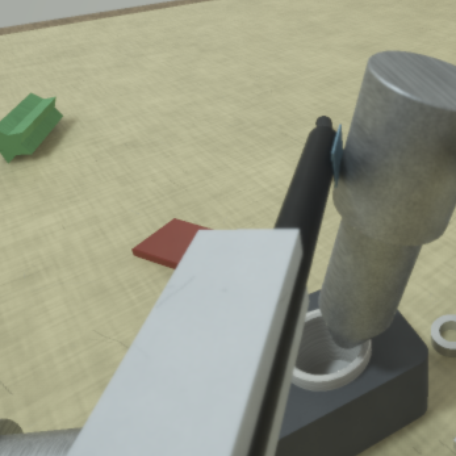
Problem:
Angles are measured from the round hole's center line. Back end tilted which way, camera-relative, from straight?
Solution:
Toward the camera.
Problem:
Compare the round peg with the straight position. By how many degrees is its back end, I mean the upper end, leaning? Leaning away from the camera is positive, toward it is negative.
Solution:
-4°
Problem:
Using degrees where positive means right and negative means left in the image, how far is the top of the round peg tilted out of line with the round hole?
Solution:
17°
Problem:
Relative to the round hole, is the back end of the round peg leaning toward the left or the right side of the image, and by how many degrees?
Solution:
Toward the right side, 17 degrees
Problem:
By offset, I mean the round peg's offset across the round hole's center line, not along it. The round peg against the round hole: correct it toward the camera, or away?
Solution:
away
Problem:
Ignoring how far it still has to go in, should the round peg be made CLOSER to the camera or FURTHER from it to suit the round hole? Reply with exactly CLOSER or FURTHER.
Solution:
FURTHER
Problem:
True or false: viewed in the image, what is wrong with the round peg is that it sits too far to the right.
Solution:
True
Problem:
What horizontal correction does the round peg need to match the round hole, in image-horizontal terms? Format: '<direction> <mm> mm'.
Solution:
left 7.6 mm
